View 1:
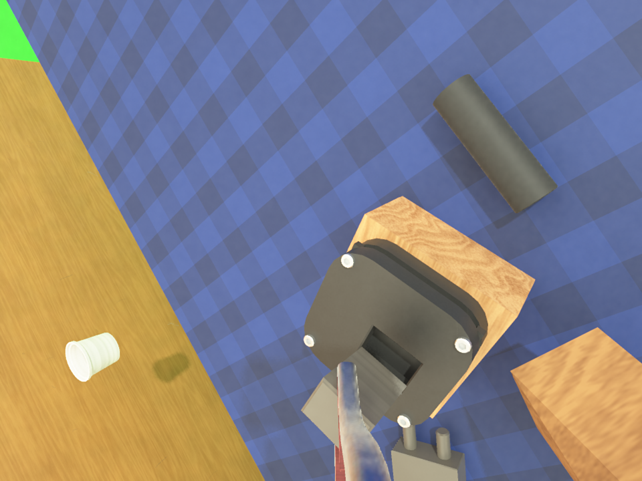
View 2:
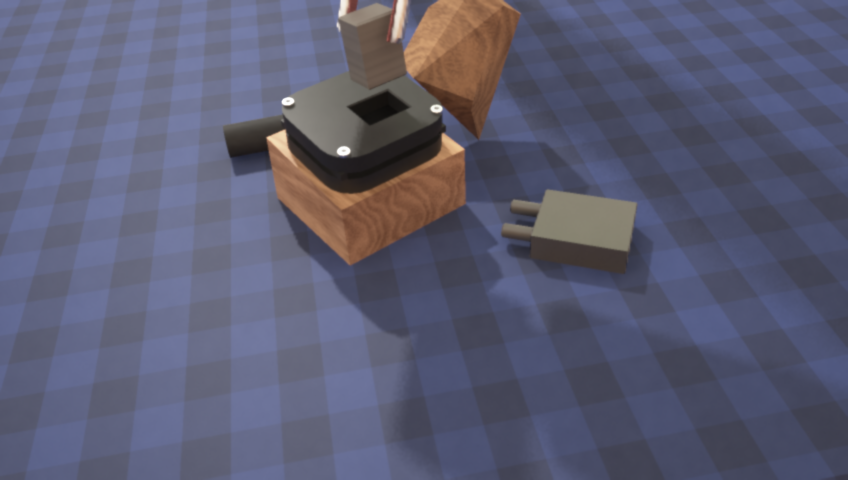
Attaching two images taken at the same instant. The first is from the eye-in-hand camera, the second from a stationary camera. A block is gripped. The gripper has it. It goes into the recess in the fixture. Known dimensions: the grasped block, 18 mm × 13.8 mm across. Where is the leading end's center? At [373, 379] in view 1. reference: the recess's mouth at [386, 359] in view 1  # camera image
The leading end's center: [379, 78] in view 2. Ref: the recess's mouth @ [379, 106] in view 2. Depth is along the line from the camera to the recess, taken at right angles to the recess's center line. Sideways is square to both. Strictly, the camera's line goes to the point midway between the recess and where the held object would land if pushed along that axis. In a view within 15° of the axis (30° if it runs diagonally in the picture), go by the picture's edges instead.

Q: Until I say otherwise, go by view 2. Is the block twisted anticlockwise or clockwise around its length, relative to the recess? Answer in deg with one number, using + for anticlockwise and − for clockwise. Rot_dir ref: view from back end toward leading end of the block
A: -2
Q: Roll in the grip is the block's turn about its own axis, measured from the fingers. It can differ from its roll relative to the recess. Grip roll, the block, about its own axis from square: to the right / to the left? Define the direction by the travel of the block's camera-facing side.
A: Left
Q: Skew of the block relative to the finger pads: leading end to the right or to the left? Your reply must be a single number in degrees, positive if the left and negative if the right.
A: -6
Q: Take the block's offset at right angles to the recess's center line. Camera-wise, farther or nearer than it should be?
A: Farther
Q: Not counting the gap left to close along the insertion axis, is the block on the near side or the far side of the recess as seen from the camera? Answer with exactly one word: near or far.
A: far
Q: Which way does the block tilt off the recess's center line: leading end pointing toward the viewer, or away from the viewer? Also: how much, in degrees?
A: Toward, 9°
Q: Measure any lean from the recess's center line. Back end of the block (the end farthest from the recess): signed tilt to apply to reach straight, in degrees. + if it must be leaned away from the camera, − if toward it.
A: -9°
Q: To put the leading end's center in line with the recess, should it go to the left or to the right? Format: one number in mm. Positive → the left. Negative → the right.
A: +0.6
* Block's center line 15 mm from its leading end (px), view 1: [353, 400]
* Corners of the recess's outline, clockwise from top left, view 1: [372, 326], [421, 364], [400, 392], [355, 355]
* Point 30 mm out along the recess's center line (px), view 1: [341, 410]
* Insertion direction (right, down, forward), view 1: [0.56, -0.29, 0.78]
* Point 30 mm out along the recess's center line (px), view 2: [375, 40]
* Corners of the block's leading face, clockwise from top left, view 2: [353, 81], [388, 67], [404, 75], [369, 89]
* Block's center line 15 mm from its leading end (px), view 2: [372, 42]
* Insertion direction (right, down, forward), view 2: [0.00, 0.71, 0.70]
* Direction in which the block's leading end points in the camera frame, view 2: [0.14, 0.80, 0.58]
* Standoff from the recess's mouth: 12.5 mm
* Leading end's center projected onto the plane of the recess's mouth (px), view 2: [380, 104]
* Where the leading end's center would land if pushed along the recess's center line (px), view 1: [390, 360]
